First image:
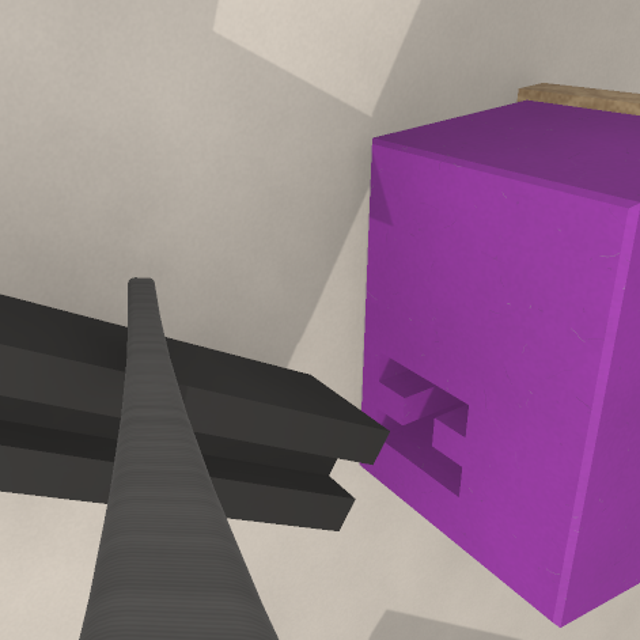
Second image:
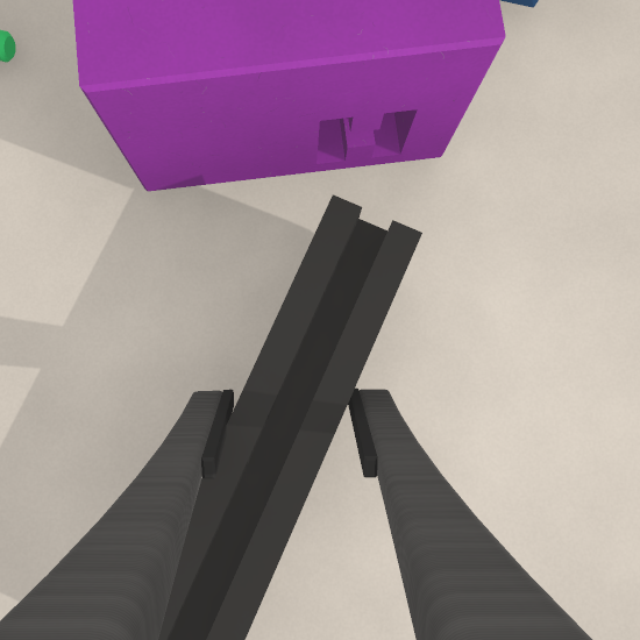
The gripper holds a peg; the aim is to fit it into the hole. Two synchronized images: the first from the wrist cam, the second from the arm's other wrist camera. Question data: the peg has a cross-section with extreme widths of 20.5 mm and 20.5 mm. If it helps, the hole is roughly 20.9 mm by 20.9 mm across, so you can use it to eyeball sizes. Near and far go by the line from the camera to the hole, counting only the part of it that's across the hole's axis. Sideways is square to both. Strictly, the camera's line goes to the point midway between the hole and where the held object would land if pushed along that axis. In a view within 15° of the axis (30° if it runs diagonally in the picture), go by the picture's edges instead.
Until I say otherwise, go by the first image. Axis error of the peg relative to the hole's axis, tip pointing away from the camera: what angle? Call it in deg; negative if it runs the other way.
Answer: 24
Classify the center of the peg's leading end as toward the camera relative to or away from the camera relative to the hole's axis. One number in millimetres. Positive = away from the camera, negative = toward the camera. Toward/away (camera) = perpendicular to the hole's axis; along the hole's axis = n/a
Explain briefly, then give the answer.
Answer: The first image: tip at x=324, y=448, hole at x=418, y=421
The second image: tip at x=371, y=229, hole at x=363, y=138
Let g be the gap along the axis, d the offset away from the first image's camera, and s the offset downward in the first image
s ≈ -1.8 mm
In the first image it looks 17.1 mm out along the axis: 0.8 g + 0.61 d = 17.1
In the second image it looks -1.1 mm across the axis (right is positive): 0.6 d + 0.8 s = -1.1
Solving: g = 20.9 mm, d = 0.6 mm
=> 0.6
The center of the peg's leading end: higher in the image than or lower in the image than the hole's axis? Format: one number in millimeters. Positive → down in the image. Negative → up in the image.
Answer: -1.8
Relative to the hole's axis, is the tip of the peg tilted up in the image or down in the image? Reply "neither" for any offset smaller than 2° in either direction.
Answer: down
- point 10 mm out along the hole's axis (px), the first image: x=377, y=438
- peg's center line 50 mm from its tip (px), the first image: x=104, y=406
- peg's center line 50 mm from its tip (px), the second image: x=280, y=432
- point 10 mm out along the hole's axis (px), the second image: x=369, y=180
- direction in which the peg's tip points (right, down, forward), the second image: [0.41, -0.90, 0.12]
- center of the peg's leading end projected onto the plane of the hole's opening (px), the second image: x=359, y=142
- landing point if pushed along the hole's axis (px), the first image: x=411, y=413
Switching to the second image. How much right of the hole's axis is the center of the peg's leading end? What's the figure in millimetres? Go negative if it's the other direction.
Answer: -1.1
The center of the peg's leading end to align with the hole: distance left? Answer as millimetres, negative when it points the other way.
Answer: -1.1
